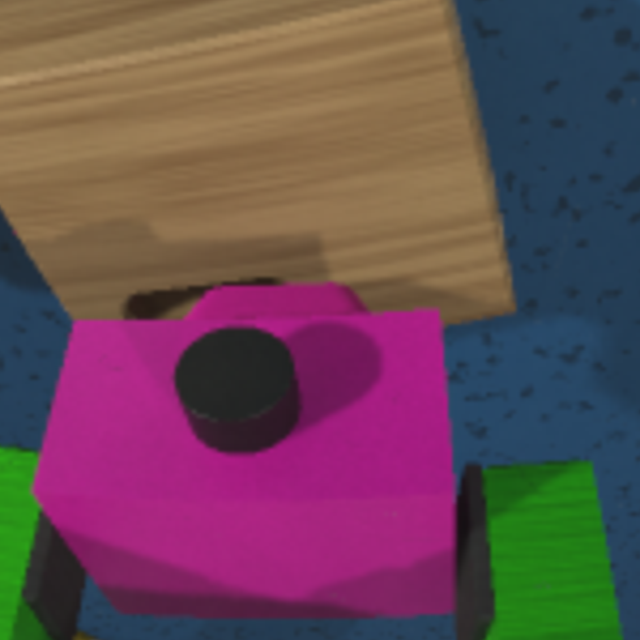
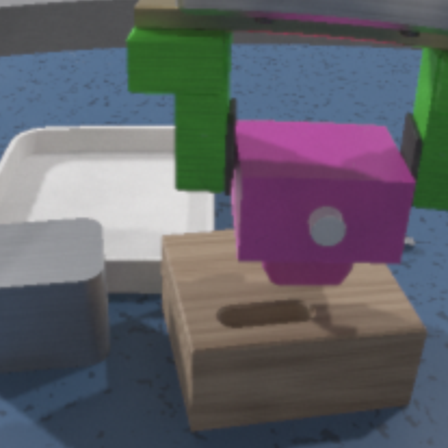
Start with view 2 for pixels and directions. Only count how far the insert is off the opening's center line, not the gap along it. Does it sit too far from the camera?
Yes.
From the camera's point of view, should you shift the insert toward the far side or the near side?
The near side
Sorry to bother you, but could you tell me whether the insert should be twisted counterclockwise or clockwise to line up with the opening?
Counterclockwise
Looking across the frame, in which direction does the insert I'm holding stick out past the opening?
To the right.
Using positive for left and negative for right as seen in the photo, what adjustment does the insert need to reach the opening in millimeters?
+10.8 mm
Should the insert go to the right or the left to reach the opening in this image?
The left
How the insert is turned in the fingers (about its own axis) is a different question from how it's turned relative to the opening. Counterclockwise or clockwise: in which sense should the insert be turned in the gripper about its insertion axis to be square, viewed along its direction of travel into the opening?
Clockwise
